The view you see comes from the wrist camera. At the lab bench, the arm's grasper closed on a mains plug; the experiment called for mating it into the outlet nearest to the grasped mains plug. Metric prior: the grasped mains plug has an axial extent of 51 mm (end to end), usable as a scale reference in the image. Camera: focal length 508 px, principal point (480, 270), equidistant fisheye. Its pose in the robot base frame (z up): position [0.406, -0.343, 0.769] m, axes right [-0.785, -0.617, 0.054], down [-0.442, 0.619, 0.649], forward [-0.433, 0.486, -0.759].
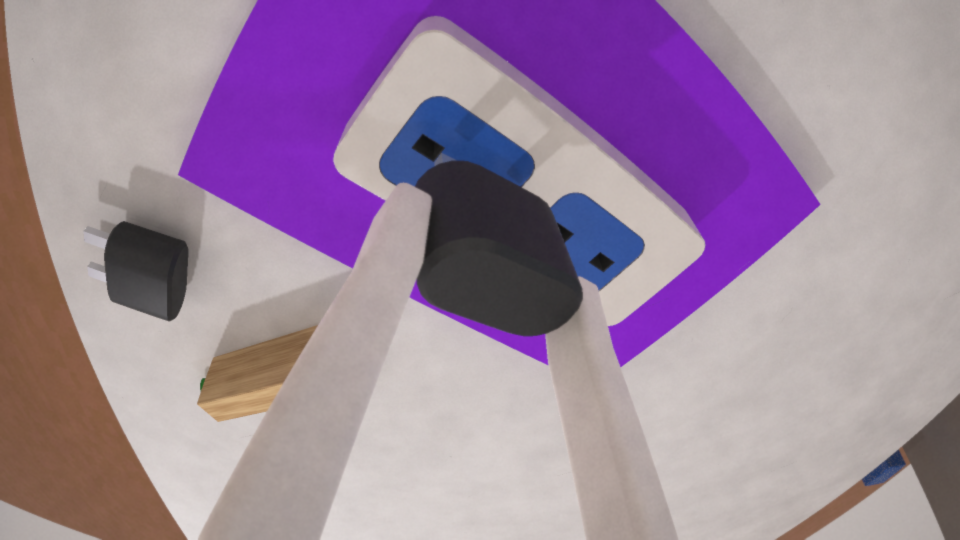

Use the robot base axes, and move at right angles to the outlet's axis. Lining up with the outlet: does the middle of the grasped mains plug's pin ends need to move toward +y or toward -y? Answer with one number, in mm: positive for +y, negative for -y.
2

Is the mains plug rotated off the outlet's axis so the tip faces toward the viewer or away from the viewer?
toward

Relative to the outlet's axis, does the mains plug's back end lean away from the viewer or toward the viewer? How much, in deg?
away, 3°

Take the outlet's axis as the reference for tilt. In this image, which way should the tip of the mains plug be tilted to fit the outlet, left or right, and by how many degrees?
Right, 5 degrees

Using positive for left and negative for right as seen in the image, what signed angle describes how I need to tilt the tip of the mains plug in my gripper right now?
-5°

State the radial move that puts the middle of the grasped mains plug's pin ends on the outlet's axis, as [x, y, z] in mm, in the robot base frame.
[5.6, 2.5, 0.0]

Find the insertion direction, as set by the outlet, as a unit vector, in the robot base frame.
[0.00, 0.00, -1.00]

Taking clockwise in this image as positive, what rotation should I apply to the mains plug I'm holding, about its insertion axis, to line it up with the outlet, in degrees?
+4°

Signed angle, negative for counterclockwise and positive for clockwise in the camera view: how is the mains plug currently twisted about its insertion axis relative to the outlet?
-4°

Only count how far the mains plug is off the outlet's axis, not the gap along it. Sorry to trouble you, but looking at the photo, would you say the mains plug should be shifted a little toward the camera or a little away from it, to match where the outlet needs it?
toward

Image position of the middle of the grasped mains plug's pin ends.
(476, 176)

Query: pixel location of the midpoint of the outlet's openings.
(457, 166)

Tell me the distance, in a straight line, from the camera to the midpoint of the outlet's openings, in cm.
15.9 cm

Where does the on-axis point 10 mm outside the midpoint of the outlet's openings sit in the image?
(457, 182)

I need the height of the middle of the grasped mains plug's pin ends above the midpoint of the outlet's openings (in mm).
4 mm

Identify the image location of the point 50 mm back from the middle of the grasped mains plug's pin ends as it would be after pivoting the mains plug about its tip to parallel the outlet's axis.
(487, 287)

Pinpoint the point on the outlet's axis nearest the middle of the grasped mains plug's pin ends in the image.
(457, 173)

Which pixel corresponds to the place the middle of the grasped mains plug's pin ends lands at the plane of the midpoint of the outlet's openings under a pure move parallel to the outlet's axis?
(476, 169)

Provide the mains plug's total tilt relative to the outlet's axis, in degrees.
6°
